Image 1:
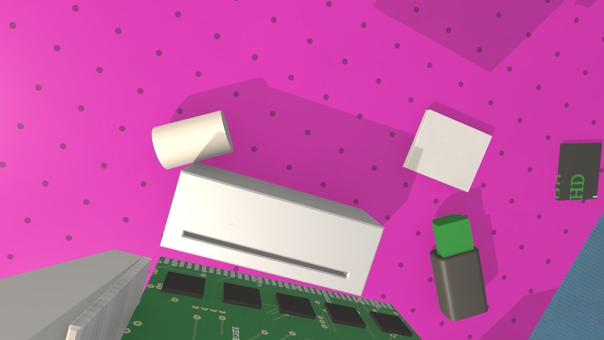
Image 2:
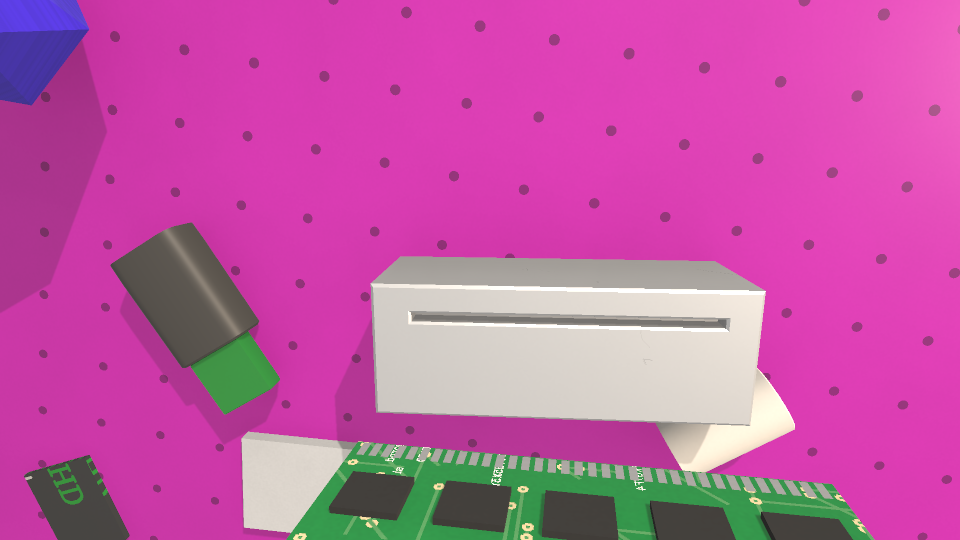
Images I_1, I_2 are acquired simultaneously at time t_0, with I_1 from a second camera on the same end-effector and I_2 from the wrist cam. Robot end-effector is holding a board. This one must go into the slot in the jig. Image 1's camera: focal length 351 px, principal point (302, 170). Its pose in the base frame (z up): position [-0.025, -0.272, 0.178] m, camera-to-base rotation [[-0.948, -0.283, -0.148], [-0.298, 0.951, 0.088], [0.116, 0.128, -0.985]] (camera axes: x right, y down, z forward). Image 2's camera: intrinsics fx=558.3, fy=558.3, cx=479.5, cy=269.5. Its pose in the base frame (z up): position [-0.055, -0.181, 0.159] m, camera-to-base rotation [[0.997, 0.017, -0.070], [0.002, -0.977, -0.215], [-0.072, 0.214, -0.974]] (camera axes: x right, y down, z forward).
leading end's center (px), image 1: (284, 284)
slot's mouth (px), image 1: (268, 255)
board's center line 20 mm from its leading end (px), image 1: (297, 323)
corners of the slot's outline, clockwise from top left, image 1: (186, 231), (346, 272), (344, 277), (185, 236)
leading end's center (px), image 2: (579, 465)
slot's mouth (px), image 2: (565, 321)
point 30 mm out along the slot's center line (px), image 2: (579, 372)
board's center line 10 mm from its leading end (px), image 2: (579, 505)
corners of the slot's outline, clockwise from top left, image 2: (414, 313), (723, 320), (722, 329), (414, 322)
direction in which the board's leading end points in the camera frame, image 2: [0.16, -0.21, 0.96]
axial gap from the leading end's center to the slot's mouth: 45 mm
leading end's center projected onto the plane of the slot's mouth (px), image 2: (559, 357)
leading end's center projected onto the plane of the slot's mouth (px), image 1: (277, 236)

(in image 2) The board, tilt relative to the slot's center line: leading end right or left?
right

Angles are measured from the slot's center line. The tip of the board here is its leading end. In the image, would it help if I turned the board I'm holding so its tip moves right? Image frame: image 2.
No

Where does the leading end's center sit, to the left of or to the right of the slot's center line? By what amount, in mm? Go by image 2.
left, 3 mm

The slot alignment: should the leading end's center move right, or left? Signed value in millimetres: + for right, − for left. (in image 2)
3

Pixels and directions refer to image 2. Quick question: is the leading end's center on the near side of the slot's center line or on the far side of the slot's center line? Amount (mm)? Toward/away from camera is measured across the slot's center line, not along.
far side, 8 mm
